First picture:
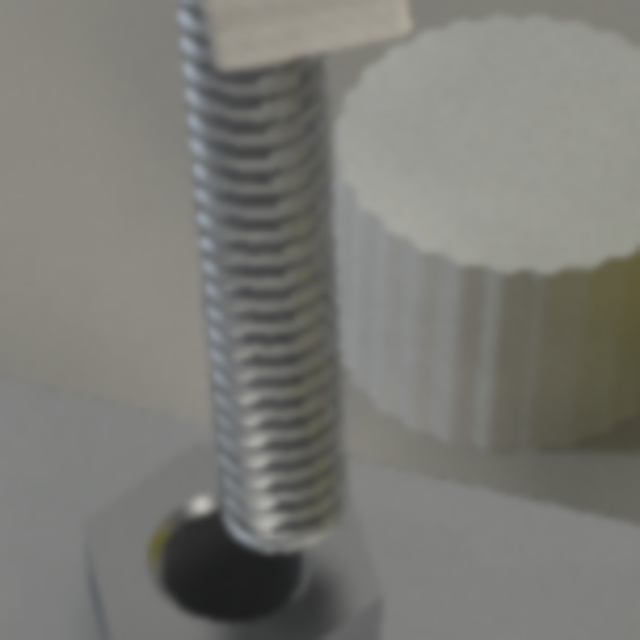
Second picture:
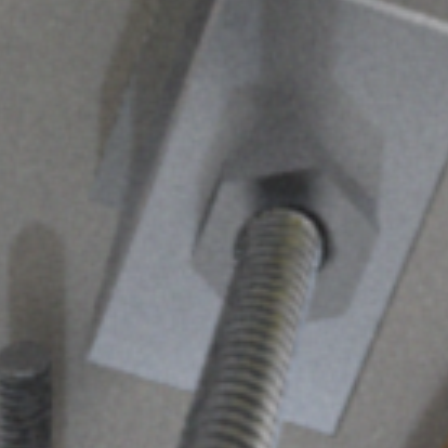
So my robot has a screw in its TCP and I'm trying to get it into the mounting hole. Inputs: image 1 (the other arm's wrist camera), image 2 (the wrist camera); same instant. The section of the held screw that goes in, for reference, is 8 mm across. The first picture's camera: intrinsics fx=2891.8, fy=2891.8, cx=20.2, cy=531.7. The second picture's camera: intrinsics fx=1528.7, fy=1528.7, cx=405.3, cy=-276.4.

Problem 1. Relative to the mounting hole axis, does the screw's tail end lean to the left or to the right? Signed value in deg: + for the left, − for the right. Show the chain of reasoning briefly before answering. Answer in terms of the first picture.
Leading end at (285, 512)
30 mm back along its center line: (257, 115)
If it were straight, that would be at (289, 158)
The difference has a component of 31.4 px to the left
At about 18.47 px/mm, that's 31.4 / 18.47 = 1.7 mm
Its tail end leans asin(1.7 / 30) = 3° that way, so its leading end points to the right
Answer: 3

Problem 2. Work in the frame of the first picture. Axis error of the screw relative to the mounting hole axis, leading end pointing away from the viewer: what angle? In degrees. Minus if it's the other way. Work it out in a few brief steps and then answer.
If it were straight, the screw would be seen about 39° from end-on
It's seen about 47° from end-on
Its tail end leans 47 - 39 = 8° away from the viewer, so its leading end points toward the viewer
Answer: -8

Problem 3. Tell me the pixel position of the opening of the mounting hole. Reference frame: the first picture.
(230, 557)

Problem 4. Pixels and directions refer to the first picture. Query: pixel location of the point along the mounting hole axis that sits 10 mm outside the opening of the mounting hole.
(229, 454)

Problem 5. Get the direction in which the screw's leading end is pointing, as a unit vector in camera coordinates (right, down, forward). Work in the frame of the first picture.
[0.11, 0.72, 0.69]

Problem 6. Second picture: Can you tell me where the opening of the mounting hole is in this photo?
(284, 250)

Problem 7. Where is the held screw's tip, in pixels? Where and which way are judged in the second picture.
(283, 242)

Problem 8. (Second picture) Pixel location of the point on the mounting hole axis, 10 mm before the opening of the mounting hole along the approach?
(281, 305)

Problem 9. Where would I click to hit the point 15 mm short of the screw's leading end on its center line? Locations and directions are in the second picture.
(257, 337)

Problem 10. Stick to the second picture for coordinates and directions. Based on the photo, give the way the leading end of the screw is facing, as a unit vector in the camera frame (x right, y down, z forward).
[0.08, -0.25, 0.97]

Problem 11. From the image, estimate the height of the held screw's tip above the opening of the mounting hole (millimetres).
4.3 mm

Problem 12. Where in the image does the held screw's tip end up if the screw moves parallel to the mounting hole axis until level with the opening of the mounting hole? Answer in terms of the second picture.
(284, 220)

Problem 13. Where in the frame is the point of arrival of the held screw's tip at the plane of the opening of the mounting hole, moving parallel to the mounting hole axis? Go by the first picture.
(284, 555)

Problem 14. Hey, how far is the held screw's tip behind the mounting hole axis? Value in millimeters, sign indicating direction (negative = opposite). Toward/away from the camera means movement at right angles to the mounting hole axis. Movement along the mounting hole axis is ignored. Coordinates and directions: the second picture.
-3.4

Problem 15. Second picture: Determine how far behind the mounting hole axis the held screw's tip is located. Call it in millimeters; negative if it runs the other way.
-3.4

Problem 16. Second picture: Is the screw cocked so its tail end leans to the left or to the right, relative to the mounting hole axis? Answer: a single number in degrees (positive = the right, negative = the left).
-7
